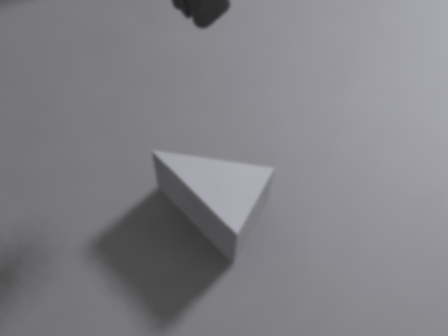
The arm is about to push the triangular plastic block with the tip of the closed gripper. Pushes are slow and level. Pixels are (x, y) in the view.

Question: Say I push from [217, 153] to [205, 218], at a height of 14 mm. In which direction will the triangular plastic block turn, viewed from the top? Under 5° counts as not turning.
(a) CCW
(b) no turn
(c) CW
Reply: a
